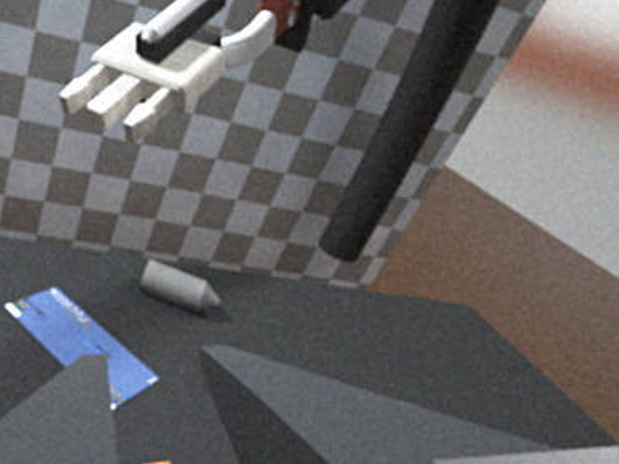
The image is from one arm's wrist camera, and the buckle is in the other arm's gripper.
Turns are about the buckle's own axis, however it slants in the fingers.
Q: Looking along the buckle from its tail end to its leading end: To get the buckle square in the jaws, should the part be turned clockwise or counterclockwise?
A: Counterclockwise

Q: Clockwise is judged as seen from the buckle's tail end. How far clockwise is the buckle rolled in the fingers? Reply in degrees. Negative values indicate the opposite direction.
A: 5

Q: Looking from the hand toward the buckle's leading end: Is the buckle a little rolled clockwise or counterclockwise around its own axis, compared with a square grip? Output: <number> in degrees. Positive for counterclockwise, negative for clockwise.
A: -5

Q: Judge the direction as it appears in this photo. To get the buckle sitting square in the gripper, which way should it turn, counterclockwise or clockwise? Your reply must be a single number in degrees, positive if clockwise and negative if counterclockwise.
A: 5

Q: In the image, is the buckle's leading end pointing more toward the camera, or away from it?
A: Toward
